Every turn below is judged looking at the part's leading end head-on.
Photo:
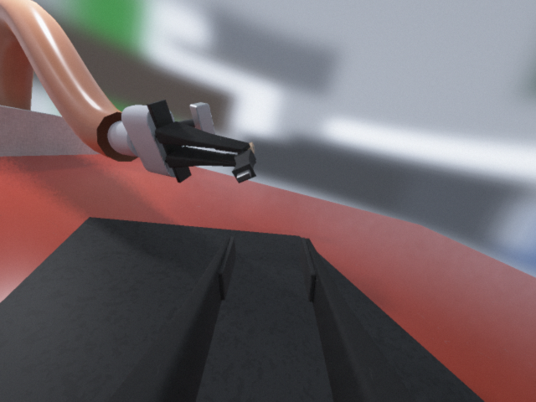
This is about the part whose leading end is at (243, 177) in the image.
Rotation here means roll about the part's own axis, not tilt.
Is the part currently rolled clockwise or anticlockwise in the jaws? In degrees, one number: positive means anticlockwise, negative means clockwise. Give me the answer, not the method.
19
